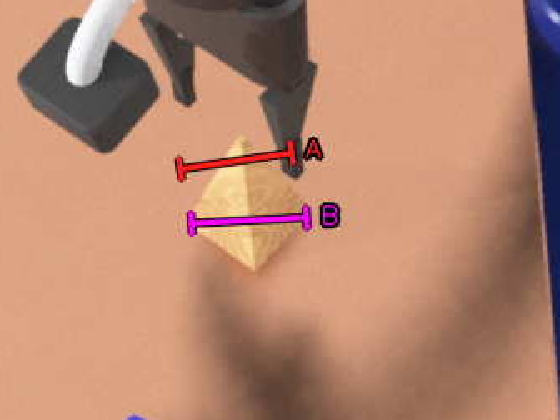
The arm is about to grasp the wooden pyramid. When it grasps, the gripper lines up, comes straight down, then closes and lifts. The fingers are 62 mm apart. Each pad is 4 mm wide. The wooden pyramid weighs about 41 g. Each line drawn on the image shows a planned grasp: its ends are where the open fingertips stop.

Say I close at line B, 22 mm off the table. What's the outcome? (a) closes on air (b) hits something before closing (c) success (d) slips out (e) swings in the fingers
d
